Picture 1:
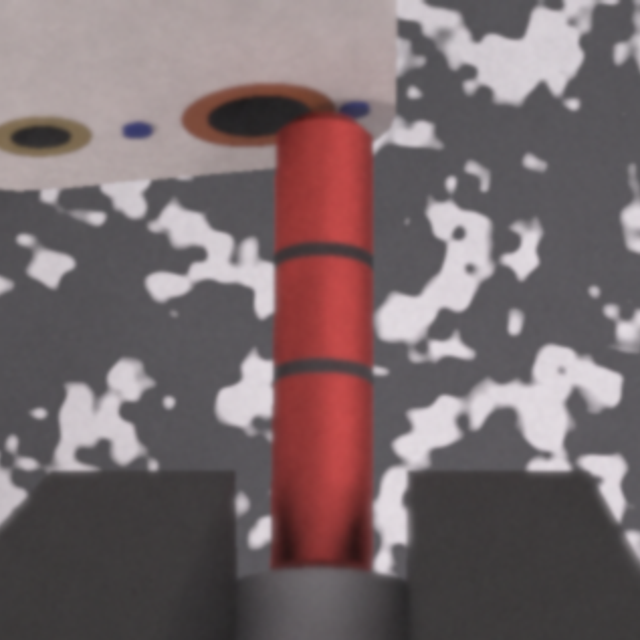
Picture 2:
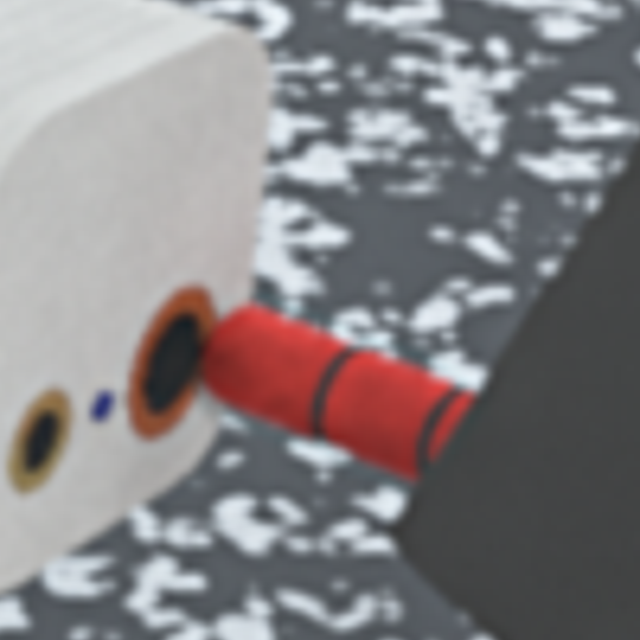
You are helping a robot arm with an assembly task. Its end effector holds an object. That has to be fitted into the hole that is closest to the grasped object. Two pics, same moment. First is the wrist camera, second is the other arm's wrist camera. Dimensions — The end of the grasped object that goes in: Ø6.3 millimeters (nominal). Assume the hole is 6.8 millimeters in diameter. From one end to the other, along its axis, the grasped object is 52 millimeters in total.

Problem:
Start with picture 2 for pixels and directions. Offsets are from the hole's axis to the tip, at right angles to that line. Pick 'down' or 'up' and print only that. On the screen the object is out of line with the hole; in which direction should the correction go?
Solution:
down
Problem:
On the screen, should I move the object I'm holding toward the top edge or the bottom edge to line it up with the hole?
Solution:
bottom
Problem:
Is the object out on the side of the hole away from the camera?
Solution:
Yes
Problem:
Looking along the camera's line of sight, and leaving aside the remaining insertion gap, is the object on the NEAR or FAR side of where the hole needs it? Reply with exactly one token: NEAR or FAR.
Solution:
FAR
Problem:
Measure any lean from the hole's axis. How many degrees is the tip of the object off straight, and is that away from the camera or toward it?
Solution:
6.0°, away from the camera
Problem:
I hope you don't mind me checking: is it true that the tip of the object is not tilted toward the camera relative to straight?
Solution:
Yes
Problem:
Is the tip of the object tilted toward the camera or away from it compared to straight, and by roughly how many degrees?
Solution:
Away from the camera, 6.0°
